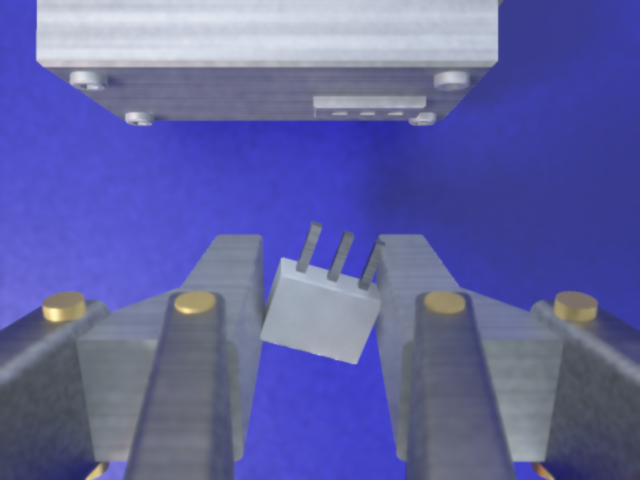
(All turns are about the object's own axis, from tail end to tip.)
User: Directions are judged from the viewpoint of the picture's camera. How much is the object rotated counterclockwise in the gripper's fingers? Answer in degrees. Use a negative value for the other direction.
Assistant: 2.5
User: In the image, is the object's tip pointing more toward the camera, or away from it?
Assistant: Toward
